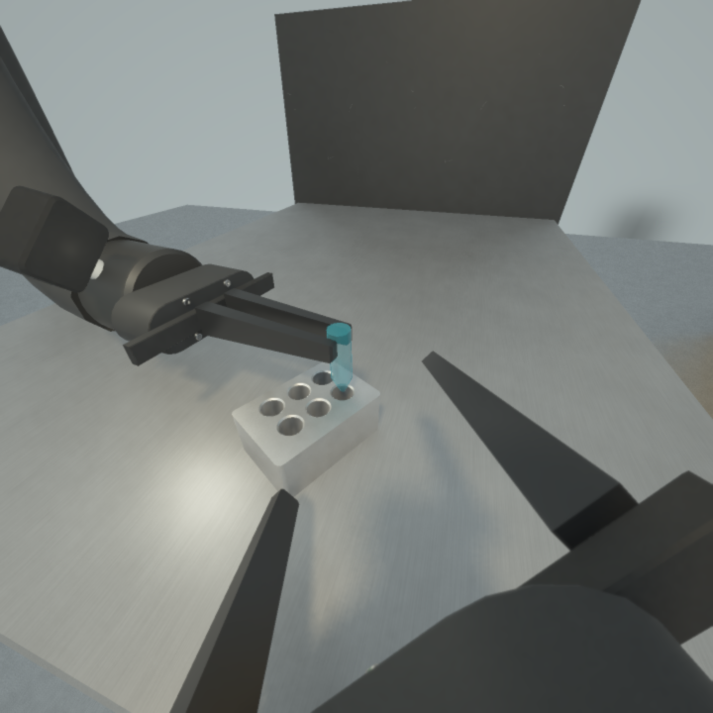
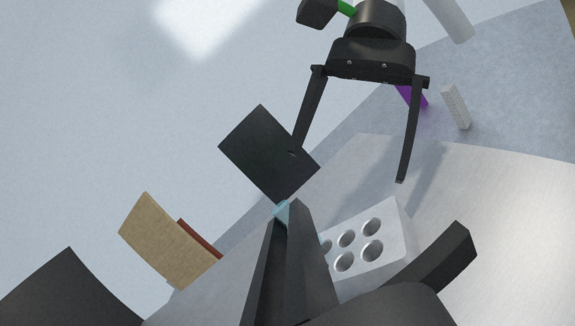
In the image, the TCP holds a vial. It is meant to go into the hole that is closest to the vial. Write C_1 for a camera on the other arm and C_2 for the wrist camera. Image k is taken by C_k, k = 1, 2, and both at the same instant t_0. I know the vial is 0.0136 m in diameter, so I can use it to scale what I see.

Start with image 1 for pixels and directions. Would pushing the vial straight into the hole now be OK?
Not yet. Tilt the vial's rear end 2° further from the camera, pivoting on its leading end. Shift the vial 1.7 mm nearer to the camera. Then slide it straight in.
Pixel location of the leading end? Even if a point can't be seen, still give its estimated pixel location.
(342, 389)
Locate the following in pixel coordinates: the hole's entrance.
(342, 391)
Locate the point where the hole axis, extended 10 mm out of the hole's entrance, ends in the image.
(341, 380)
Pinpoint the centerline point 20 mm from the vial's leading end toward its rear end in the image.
(341, 366)
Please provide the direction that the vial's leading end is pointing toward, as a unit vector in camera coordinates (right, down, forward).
[0.02, 0.78, 0.63]
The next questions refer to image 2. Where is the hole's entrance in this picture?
(323, 247)
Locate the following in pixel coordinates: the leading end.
(322, 249)
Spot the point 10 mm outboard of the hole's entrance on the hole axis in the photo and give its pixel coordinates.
(315, 240)
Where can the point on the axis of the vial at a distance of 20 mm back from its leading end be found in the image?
(305, 233)
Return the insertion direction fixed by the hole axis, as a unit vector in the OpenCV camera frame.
[0.68, 0.71, 0.18]
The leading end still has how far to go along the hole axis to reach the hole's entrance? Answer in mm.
0.2 mm
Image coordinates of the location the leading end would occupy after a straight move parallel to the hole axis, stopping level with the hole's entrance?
(322, 249)
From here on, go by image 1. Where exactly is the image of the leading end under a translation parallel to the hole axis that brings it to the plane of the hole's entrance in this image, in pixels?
(342, 390)
